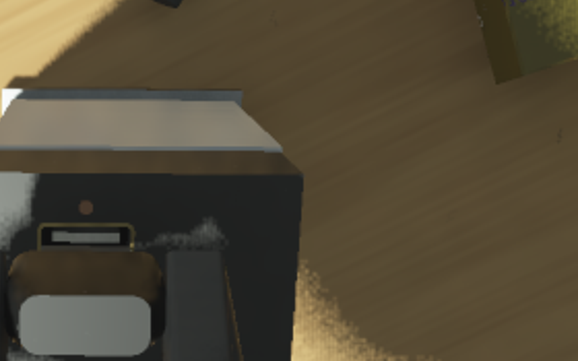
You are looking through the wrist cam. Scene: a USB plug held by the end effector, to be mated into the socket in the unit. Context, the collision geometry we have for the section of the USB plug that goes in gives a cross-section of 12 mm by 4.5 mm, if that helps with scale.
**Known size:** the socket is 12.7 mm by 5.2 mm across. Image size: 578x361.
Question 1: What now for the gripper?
It's lined up and straight, so push it straight in.
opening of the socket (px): (85, 244)
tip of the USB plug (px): (85, 261)
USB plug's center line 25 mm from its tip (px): (85, 313)
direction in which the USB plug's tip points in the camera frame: [0.00, -0.33, 0.94]
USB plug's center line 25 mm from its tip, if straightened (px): (85, 313)
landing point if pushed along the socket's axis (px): (85, 246)
